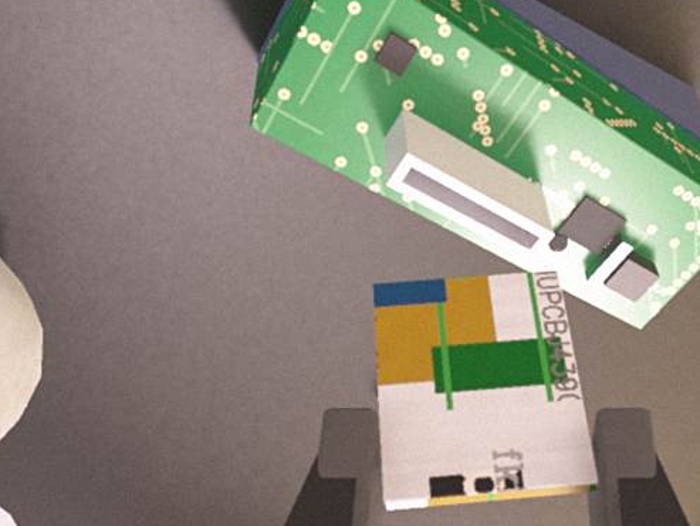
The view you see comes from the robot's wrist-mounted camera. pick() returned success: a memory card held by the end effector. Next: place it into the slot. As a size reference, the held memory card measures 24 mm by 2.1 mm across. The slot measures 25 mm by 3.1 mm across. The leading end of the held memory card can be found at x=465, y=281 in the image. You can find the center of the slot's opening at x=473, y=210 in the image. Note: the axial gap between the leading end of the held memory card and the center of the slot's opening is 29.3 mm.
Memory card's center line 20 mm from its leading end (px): x=481, y=408
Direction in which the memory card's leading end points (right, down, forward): [-0.10, -0.85, 0.52]
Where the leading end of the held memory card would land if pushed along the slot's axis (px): x=449, y=161
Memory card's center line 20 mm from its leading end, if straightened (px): x=480, y=387
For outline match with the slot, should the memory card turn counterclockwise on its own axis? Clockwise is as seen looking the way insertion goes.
No
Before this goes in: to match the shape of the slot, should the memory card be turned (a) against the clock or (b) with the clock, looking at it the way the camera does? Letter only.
b
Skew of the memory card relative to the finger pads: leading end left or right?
Left
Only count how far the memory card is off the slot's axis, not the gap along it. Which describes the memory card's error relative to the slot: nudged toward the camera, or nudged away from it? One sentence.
It's nudged toward the camera.
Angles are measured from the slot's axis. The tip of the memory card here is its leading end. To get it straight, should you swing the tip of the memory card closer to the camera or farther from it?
farther
